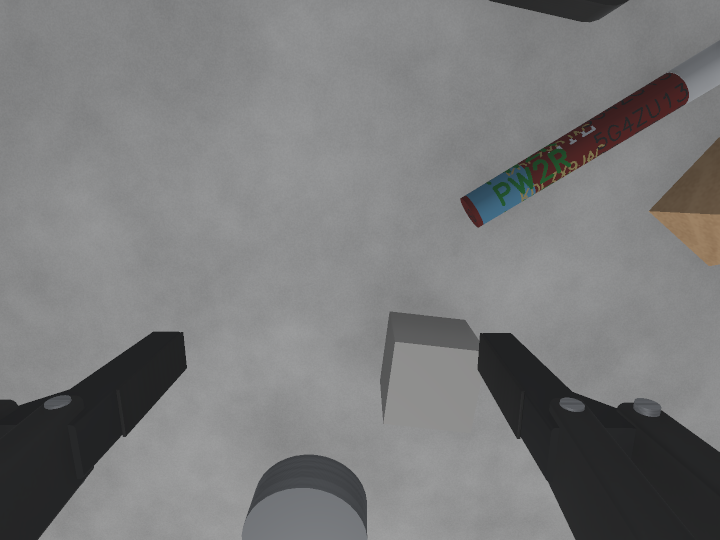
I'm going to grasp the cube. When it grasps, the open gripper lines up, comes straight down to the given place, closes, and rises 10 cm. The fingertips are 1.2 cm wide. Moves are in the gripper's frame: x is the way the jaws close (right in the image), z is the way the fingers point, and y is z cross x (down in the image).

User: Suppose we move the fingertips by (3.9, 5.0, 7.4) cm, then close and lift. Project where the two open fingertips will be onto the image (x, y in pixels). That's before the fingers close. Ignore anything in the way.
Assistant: (330, 381) and (509, 381)

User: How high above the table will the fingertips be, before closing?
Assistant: 0.7 cm

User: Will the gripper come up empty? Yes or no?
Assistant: No
